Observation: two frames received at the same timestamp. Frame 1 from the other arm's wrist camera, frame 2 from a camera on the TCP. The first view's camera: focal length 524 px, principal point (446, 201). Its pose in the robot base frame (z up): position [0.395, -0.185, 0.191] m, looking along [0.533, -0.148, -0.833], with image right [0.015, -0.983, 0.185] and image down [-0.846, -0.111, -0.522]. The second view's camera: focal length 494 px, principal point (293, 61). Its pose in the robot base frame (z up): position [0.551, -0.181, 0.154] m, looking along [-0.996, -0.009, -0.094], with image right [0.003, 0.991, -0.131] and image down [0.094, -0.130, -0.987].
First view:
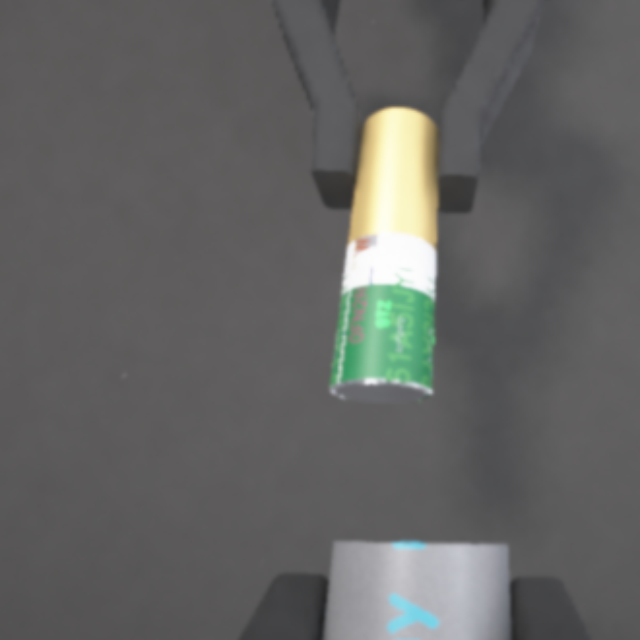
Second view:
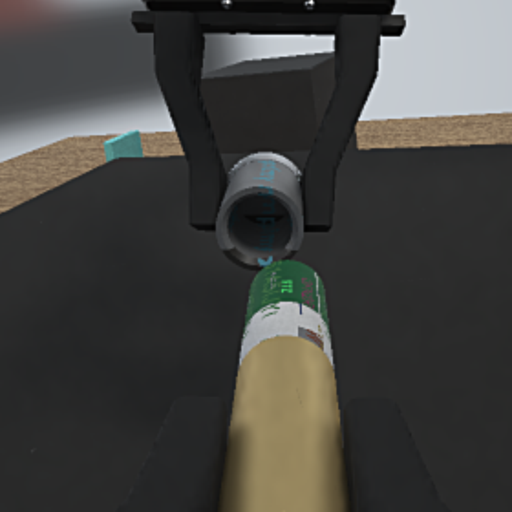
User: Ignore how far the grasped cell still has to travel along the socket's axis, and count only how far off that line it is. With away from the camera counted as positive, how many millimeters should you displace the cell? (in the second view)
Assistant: -6.7 mm

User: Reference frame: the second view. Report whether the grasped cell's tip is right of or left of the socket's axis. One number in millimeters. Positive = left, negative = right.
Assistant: -9.8

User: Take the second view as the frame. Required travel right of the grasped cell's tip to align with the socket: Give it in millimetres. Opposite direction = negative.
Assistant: -9.8
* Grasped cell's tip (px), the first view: (380, 393)
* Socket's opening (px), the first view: (421, 542)
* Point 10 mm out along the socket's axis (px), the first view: (423, 476)
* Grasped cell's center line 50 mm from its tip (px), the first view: (396, 192)
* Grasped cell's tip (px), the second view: (287, 295)
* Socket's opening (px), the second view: (259, 229)
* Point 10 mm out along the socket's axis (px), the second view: (257, 243)
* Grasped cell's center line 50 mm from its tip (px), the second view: (285, 454)
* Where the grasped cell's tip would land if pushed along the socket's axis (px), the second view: (287, 250)
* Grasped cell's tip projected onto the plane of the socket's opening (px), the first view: (369, 541)

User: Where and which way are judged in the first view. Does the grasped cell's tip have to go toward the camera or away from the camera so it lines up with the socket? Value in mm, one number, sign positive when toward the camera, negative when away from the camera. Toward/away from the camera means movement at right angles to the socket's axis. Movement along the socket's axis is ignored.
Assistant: 7.7

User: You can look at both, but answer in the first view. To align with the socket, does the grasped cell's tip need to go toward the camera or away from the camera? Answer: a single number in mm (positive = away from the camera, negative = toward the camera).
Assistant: -7.7

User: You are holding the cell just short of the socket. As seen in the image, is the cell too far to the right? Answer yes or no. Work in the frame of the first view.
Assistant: No

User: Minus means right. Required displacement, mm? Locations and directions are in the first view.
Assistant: -9.1 mm
